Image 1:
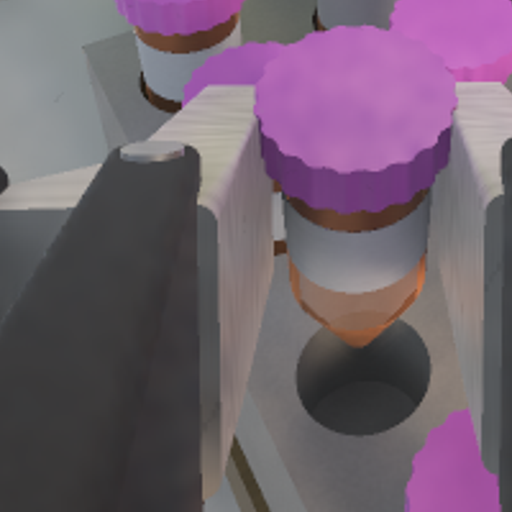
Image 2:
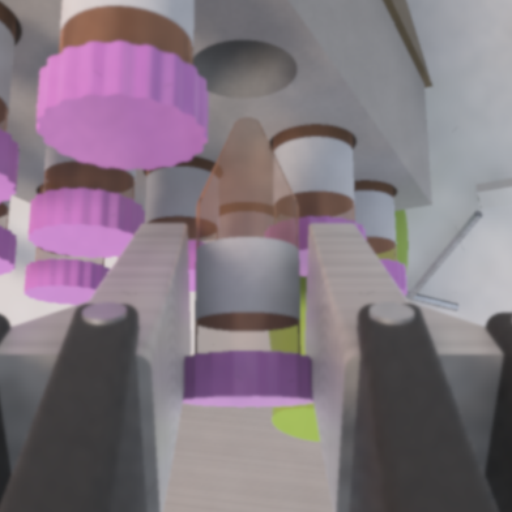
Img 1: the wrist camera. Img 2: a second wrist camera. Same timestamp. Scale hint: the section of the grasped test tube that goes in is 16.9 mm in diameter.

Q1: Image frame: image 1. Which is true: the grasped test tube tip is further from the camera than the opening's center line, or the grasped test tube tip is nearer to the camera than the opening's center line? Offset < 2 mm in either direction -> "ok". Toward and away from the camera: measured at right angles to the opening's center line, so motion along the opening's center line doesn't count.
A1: ok

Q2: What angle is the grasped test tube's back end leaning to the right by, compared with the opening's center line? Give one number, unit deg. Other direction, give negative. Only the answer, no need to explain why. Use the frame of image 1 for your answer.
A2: 0

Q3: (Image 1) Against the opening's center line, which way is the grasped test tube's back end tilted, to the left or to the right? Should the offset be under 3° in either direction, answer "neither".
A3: neither

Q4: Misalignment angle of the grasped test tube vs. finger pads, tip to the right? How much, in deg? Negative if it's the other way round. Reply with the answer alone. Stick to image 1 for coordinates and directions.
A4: 0

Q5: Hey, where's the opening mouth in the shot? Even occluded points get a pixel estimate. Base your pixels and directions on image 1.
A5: (364,370)

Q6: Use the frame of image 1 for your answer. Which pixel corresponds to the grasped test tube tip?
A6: (358,333)

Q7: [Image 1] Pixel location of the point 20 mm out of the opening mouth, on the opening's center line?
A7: (364,293)

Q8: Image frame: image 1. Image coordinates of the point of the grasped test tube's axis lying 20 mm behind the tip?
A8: (358,247)

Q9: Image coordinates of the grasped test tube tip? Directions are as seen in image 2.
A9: (247,123)

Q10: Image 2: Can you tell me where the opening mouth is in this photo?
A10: (243,71)

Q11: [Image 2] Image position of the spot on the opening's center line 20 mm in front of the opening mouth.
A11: (243,177)

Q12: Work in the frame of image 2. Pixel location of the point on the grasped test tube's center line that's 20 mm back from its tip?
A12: (247,233)

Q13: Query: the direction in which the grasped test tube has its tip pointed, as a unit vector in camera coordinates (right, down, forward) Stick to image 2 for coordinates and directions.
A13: [0.00, -0.97, 0.23]

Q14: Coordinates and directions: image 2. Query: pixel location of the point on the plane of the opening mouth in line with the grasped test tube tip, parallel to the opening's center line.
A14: (247,71)

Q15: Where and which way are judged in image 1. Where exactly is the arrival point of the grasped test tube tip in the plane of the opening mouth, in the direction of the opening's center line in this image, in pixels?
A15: (358,369)
